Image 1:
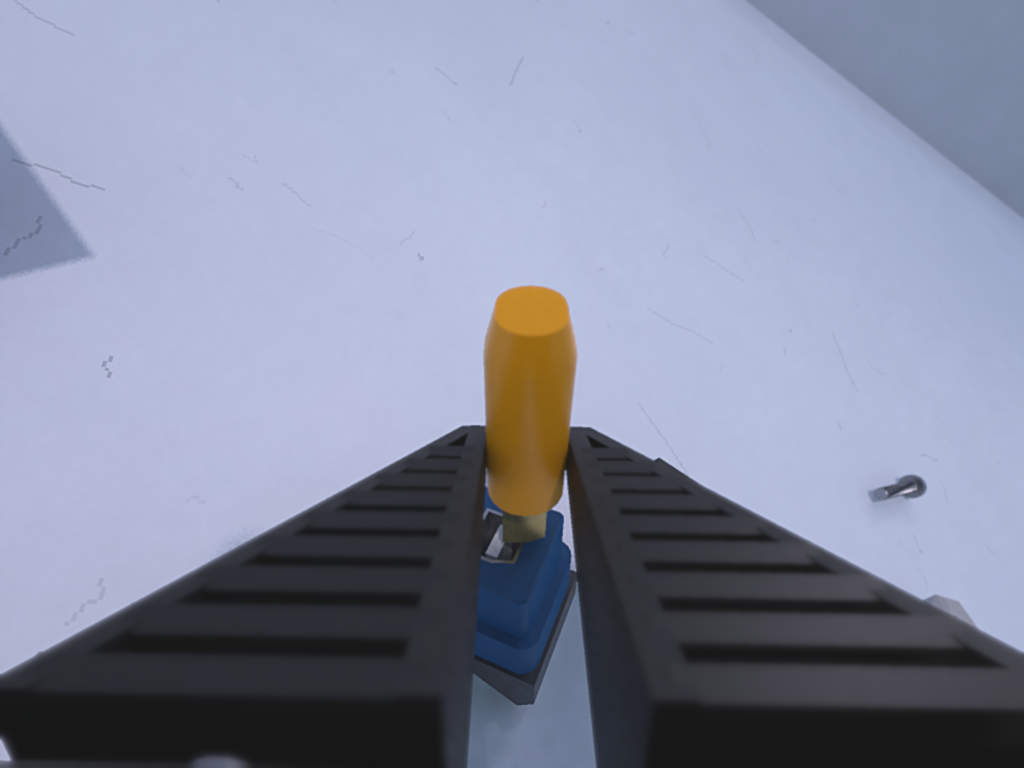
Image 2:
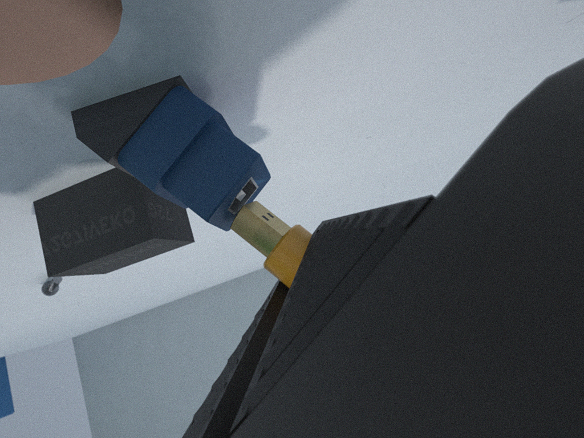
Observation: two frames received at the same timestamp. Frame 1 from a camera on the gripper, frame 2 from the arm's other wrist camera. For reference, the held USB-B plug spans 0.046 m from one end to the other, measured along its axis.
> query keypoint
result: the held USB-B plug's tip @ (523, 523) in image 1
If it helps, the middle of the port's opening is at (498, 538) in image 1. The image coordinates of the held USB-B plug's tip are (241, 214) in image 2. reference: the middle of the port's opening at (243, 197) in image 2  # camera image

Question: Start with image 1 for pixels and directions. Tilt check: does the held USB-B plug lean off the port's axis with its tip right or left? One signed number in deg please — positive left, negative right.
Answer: 1

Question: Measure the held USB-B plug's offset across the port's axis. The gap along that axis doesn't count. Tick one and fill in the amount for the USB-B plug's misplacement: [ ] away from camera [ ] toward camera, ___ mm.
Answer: Away from camera, 2 mm

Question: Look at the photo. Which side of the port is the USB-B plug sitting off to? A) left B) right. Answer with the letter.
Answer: B

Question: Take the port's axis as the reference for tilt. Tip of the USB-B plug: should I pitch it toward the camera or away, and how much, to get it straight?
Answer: Away, 2°

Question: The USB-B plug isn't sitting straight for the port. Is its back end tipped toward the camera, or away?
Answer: Away

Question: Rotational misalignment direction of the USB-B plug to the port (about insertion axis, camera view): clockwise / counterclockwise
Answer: counterclockwise

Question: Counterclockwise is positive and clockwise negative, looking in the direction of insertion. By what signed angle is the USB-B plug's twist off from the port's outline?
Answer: +23°

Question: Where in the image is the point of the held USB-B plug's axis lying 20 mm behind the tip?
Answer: (526, 447)

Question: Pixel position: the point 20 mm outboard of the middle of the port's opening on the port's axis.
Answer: (494, 466)

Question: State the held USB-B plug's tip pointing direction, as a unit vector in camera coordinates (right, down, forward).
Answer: [0.00, 0.75, 0.66]

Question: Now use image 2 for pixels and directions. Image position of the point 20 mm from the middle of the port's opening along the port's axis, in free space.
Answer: (310, 248)

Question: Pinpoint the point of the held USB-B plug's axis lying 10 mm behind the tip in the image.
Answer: (273, 239)

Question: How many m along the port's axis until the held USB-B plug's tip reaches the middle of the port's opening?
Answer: 0.001 m

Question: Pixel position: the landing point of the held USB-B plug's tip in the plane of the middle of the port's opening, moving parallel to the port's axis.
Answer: (237, 210)

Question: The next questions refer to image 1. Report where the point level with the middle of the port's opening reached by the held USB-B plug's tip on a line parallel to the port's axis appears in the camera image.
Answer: (523, 528)

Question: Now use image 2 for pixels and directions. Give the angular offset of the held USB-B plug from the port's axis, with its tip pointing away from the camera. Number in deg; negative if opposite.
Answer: -2

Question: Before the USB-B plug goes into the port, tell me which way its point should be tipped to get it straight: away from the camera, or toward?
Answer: Away
